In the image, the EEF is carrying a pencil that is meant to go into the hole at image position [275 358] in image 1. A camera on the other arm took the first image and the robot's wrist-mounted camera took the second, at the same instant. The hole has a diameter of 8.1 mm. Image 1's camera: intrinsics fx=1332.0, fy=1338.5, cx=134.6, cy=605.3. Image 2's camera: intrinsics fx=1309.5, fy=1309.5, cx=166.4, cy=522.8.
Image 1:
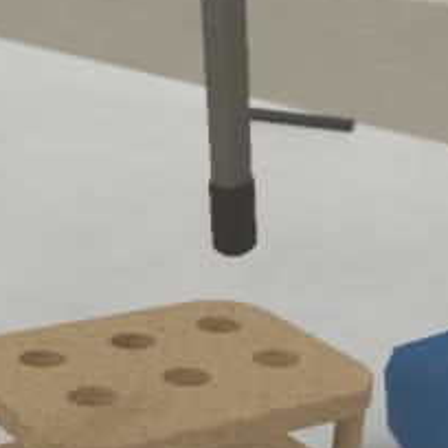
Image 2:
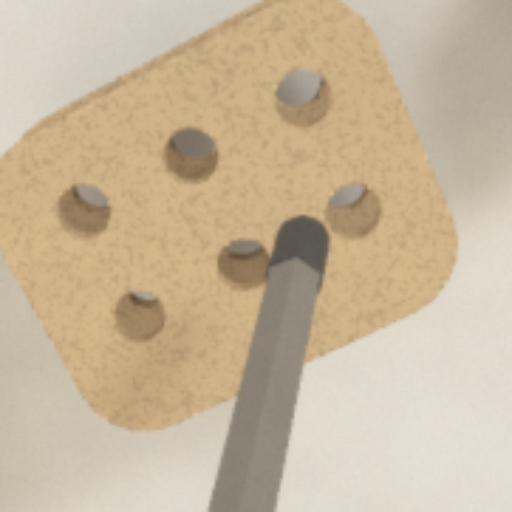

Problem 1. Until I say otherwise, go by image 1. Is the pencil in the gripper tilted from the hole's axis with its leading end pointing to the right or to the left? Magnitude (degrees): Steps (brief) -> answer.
Leading end at (234, 247)
30 mm back along its center line: (226, 71)
If it were straight, that would be at (247, 54)
The difference has a component of 18.8 px to the left
At about 6.6 px/mm, that's 18.8 / 6.6 = 2.8 mm
Its tail end leans asin(2.8 / 30) = 5° that way, so its leading end points to the right
=> 5 deg right
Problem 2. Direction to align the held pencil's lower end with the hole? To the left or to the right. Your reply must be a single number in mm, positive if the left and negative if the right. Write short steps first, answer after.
Leading end at (234, 247), hole at (275, 358)
Gap along the axis ≈ 19.1 mm
Pushed straight in, it lands at (227, 357)
Its miss has a component of 47.7 px to the left
Scale that way ≈ 5.77 px/mm
Offset = 47.7 / 5.77 = 8.3 mm
=> -8.3
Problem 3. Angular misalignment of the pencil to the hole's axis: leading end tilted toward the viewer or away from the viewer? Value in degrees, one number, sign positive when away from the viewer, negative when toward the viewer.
15
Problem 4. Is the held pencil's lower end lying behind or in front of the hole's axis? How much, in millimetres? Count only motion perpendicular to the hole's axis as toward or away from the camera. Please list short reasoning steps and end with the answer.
Image 1: leading end at (234, 247), hole at (275, 358)
Image 2: leading end at (303, 237), hole at (353, 212)
Let g be the gap along the axis, d the offset away from image 1's camera, and s the offset to the right in image 1
s ≈ -8.3 mm
In image 1 it looks 17.4 mm out along the axis: 0.93 g + 0.37 d + 0.01 s = 17.4
In image 2 it looks 0.3 mm out along the axis: 0.21 g - 0.81 d + 0.55 s = 0.3
Solving: g = 19.2 mm, d = -1.0 mm
=> 1.0 mm in front
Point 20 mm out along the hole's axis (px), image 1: (285, 243)
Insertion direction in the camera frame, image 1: [-0.03, 0.85, 0.53]
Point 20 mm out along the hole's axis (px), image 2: (365, 241)
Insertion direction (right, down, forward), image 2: [0.05, -0.42, 0.91]
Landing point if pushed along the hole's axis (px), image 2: (297, 209)
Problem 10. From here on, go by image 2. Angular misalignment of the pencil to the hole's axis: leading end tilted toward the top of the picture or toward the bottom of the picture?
Up
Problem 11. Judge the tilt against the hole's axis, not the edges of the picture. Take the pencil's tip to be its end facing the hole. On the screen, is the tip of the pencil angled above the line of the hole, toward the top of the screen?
Yes
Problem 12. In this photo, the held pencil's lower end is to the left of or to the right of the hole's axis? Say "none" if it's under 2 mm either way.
Left
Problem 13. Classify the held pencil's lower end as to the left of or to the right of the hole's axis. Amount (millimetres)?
8.3 mm left
